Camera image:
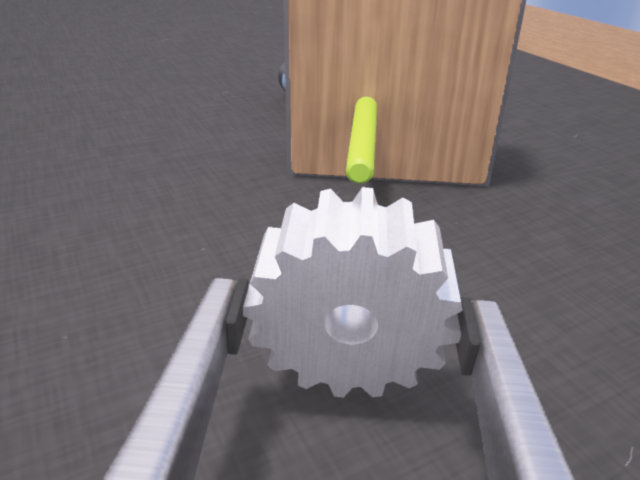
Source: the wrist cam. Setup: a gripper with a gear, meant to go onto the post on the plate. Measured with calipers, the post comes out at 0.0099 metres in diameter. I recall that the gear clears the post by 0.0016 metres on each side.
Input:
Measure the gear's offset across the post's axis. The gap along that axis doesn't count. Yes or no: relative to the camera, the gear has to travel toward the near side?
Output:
Yes

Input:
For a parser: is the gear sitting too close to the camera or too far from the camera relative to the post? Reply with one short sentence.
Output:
It is too far from the camera.

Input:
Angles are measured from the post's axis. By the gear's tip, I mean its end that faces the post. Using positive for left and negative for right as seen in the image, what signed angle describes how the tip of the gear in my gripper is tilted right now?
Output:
2°

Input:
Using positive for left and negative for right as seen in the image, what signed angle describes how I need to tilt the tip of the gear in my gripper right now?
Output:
-2°

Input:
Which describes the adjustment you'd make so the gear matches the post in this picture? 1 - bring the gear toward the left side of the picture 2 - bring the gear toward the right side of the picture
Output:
1

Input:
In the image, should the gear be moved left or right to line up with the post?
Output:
Left
